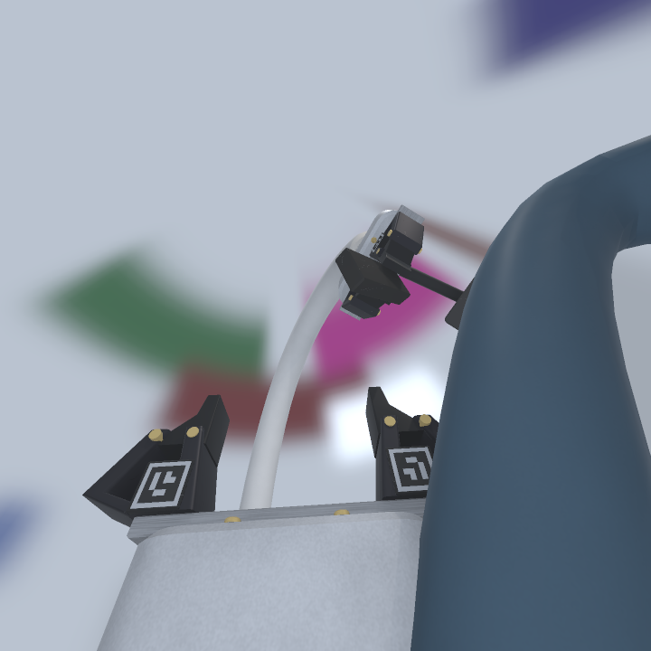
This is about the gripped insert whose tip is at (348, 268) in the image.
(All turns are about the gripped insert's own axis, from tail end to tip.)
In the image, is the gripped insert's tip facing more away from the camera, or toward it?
Toward
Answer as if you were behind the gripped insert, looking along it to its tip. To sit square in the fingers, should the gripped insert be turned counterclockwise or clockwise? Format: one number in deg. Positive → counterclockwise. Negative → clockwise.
-18
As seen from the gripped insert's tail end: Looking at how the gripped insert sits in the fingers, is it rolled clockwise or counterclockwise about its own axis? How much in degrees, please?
Counterclockwise, 18 degrees
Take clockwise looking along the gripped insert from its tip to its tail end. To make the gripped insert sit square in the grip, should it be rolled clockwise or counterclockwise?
Counterclockwise
